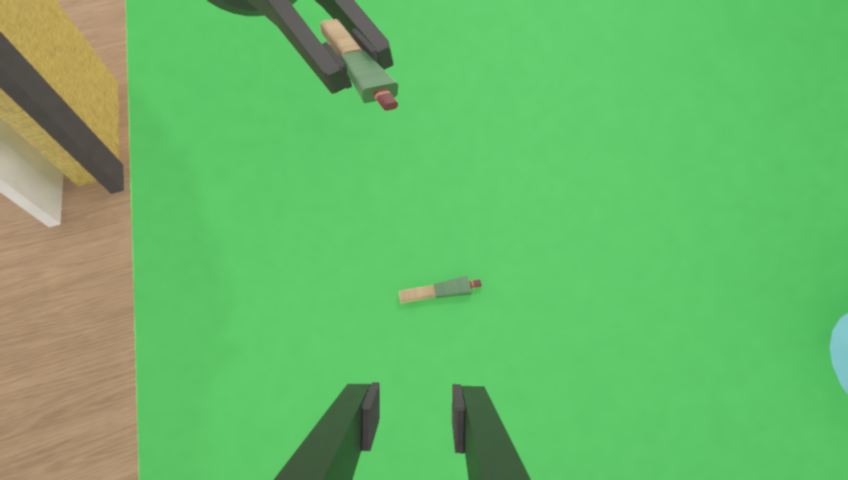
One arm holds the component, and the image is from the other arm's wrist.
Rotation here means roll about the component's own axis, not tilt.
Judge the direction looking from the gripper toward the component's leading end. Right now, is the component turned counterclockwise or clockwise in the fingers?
counterclockwise
